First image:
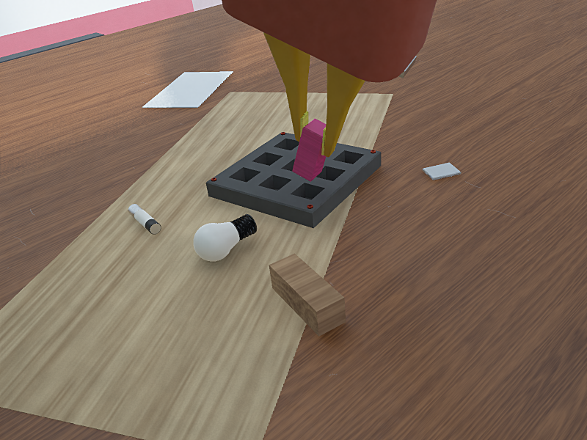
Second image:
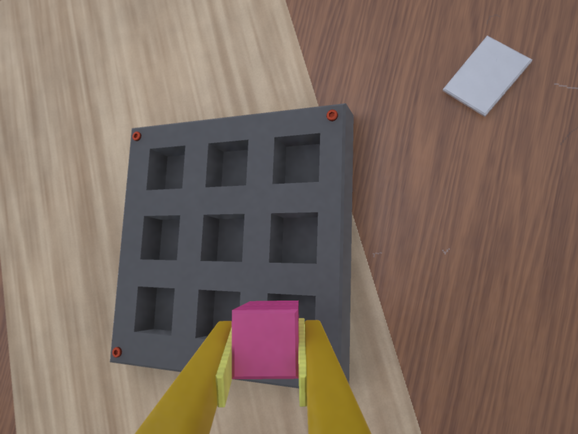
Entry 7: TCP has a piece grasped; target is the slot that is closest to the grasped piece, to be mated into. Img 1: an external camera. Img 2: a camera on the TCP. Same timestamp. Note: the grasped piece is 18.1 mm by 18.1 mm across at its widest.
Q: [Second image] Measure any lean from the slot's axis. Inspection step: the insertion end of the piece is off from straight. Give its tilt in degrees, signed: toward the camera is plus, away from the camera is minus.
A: -19°
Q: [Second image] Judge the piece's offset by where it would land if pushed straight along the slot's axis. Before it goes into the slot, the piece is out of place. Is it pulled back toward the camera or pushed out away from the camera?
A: Pulled back
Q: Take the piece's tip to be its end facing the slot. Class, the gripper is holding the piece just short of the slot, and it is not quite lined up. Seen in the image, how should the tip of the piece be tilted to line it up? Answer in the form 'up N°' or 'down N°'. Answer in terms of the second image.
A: down 5°
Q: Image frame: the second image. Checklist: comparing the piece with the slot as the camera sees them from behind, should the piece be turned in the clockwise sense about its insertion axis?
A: Yes
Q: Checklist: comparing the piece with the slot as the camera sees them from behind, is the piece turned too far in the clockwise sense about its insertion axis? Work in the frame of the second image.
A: No
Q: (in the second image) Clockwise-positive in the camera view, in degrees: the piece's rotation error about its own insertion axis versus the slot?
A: -3°
